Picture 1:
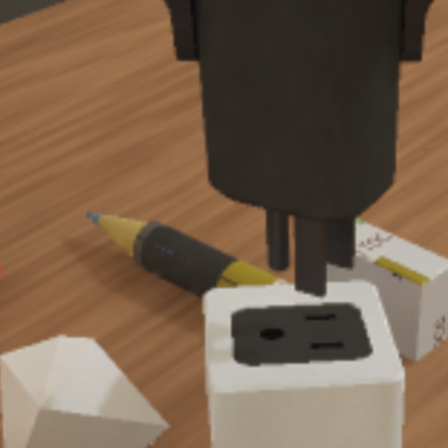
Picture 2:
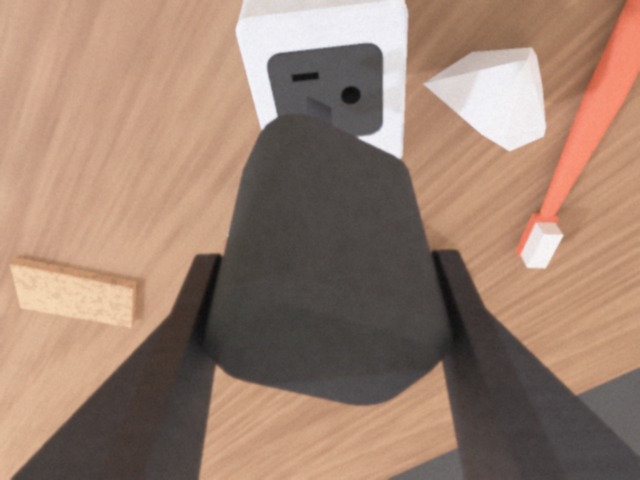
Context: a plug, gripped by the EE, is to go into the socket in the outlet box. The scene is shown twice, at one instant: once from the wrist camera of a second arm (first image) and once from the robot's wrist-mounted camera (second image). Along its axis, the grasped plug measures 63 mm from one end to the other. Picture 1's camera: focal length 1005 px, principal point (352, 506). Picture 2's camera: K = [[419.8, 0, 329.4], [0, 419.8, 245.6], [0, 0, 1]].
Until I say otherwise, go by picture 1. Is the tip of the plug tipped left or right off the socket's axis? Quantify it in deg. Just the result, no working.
0°

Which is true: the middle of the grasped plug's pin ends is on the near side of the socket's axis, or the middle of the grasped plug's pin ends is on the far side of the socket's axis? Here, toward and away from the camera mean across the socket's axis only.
far side

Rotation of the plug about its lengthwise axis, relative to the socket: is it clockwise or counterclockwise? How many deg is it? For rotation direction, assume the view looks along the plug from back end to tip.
34° clockwise

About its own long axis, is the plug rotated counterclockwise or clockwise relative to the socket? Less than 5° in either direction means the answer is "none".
clockwise

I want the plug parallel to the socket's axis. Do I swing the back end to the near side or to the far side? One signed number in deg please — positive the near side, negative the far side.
-5

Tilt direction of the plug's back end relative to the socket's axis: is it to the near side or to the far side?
near side
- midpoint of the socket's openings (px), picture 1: (299, 332)
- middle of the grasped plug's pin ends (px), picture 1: (303, 273)
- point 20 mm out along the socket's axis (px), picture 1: (297, 242)
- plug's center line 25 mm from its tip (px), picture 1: (301, 156)
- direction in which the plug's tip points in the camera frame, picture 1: [-0.02, 0.74, 0.67]
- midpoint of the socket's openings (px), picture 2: (328, 97)
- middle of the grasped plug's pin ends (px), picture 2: (325, 134)
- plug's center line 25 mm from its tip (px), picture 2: (326, 197)
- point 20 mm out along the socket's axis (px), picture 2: (330, 144)
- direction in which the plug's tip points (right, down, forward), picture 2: [-0.02, -0.71, 0.71]
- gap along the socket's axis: 12.0 mm
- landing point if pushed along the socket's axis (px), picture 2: (324, 107)
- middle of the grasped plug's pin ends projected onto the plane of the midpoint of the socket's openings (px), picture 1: (304, 326)
